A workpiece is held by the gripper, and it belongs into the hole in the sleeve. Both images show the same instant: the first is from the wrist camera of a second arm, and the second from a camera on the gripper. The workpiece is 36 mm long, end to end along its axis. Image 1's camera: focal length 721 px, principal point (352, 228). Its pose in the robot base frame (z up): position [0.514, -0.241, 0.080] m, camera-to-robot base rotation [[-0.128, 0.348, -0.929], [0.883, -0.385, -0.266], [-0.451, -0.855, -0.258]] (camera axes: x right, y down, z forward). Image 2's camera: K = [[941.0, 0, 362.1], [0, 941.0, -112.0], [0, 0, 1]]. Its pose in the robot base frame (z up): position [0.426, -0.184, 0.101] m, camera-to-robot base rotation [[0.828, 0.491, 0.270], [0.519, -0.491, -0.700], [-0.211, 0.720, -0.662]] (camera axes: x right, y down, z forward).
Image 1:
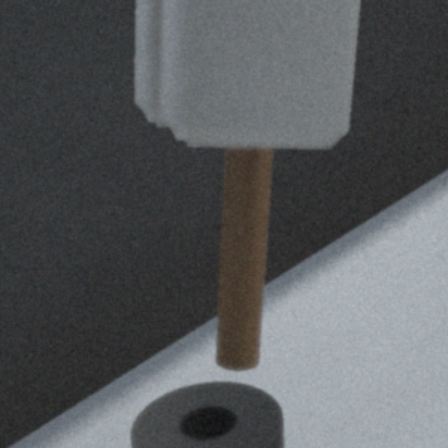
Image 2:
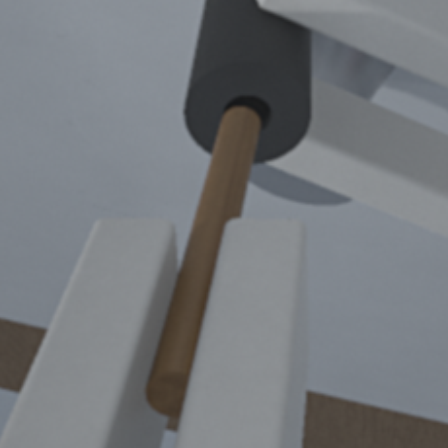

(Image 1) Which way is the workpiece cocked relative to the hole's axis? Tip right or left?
Left
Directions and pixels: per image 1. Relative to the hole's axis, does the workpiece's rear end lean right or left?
Right
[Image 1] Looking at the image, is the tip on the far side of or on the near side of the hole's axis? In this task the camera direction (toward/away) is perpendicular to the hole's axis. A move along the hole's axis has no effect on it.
Far side
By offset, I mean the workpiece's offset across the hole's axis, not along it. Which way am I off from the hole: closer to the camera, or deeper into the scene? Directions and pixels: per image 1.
Deeper into the scene.
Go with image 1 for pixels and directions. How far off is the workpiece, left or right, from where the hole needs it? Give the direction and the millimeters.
3.2 mm right
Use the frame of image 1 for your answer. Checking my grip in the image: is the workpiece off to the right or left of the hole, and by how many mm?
Right, 3.2 mm
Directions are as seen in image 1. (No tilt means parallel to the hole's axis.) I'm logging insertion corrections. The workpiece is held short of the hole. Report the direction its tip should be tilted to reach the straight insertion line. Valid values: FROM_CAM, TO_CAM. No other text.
FROM_CAM
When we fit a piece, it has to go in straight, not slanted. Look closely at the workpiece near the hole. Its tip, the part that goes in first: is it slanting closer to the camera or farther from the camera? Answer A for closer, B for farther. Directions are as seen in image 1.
A
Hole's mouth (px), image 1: (208, 422)
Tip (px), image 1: (237, 361)
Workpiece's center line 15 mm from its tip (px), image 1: (246, 211)
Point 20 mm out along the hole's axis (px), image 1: (192, 230)
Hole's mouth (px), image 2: (247, 114)
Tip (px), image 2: (241, 124)
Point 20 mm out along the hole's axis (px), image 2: (234, 248)
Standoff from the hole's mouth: 5.9 mm
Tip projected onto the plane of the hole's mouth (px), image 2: (244, 90)
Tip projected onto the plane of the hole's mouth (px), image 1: (240, 412)
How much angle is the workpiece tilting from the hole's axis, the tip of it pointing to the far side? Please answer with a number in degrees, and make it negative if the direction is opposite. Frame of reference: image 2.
+7
